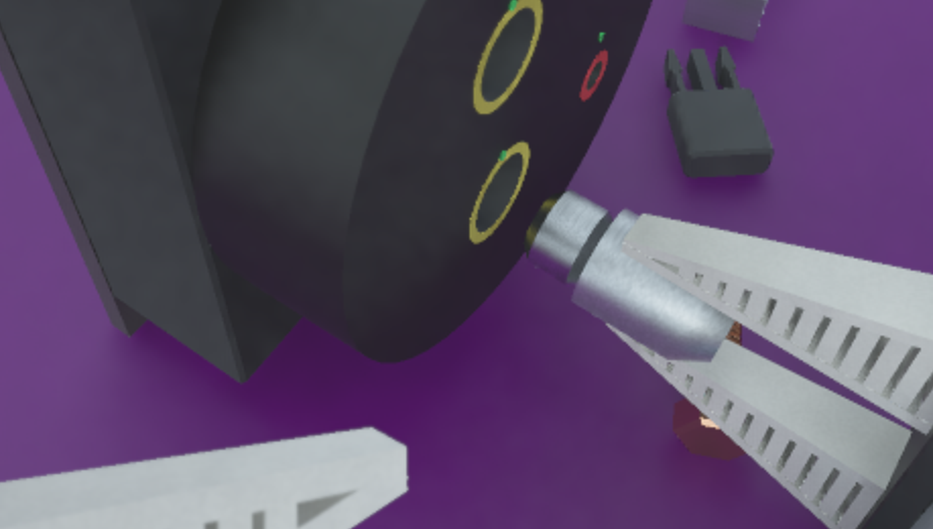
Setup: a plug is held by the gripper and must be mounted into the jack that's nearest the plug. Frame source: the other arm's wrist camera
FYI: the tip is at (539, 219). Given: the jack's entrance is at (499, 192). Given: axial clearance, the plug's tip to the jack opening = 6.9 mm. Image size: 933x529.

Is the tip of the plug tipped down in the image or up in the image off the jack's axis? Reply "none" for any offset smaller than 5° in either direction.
none
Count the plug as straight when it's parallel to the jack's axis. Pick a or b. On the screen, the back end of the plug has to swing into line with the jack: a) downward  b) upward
b
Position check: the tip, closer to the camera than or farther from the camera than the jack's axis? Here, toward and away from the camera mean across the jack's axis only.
farther
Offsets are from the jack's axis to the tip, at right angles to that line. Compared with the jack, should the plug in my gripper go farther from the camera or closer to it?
It should go closer to the camera.
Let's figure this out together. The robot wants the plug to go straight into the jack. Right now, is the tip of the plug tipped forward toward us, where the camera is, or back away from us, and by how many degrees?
Forward toward us, 4 degrees.
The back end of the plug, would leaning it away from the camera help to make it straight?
No
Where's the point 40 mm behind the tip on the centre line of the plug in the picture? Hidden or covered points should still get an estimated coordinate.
(719, 325)
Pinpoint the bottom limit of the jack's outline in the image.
(479, 232)
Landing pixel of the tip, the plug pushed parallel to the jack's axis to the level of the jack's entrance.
(510, 204)
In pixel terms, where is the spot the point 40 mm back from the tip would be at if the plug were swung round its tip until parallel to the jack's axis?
(723, 316)
